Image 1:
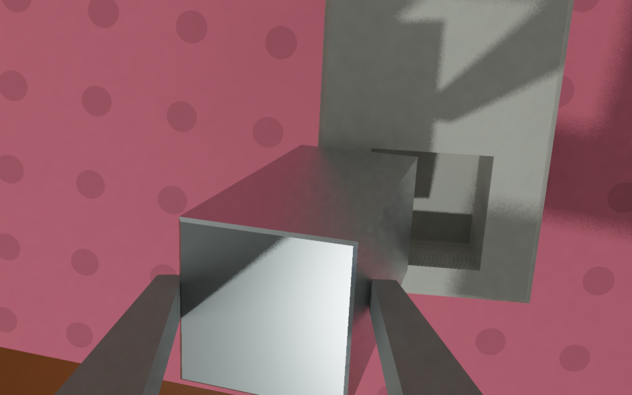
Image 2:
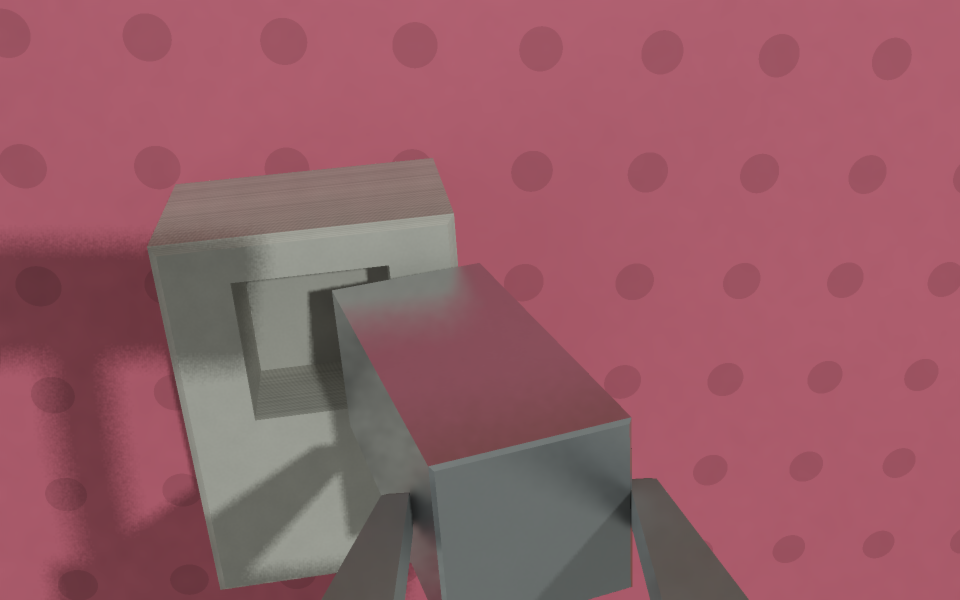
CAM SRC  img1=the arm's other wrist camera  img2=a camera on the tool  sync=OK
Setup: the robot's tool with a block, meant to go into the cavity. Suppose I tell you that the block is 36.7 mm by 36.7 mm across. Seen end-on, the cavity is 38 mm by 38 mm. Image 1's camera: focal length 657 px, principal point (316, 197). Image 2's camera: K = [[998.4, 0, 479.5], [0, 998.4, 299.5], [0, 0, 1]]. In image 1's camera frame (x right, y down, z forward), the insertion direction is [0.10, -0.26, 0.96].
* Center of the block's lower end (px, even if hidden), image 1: (354, 207)
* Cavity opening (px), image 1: (426, 210)
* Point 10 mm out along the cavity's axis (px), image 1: (428, 219)
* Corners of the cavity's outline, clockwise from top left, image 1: (371, 148), (494, 156), (479, 270), (363, 261)
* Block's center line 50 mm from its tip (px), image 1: (309, 260)
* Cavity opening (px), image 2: (320, 344)
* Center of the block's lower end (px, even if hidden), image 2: (413, 343)
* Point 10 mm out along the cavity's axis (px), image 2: (320, 362)
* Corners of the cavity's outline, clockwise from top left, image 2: (230, 283), (389, 265), (403, 401), (255, 420)
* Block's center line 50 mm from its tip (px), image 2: (478, 441)
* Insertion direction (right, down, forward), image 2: [-0.14, -0.40, 0.91]
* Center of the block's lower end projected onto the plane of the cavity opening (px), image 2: (411, 336)
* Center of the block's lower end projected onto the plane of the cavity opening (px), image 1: (355, 203)
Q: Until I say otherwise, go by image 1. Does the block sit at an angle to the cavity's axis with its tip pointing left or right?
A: Right
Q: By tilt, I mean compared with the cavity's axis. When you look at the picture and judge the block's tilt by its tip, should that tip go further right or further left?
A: The tip should go further left.
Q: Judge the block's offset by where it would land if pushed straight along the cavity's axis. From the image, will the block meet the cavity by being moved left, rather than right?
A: No
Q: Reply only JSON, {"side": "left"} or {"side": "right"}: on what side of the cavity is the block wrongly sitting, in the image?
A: {"side": "left"}
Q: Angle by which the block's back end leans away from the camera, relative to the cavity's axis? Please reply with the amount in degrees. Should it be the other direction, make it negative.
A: -1
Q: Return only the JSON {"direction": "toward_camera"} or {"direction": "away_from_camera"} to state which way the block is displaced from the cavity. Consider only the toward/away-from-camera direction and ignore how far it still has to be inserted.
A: {"direction": "toward_camera"}
